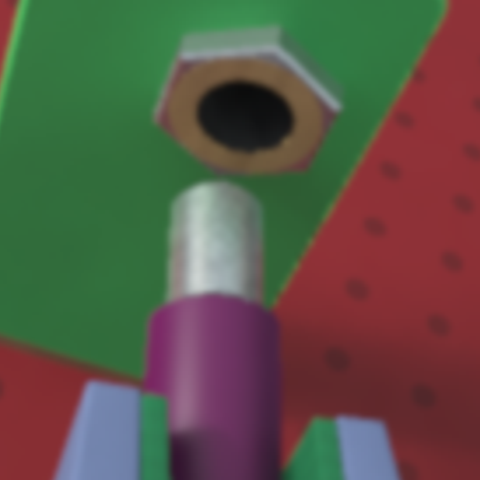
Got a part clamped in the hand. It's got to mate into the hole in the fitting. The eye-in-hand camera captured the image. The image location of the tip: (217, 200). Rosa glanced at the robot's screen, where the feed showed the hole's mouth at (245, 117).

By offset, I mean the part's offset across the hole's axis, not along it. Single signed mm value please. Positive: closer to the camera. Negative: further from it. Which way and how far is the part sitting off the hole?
-8.2
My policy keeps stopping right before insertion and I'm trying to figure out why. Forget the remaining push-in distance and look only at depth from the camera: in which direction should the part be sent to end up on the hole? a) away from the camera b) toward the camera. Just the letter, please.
b
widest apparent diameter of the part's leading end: 62 px
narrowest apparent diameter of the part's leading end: 36 px
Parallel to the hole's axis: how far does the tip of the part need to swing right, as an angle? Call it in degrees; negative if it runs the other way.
+8
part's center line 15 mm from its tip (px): (213, 338)
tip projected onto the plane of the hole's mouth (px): (222, 175)
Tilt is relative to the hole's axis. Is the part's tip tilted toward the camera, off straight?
Yes.
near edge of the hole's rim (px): (252, 80)
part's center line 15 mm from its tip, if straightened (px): (193, 325)
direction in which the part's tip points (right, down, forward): [0.02, -0.75, 0.66]
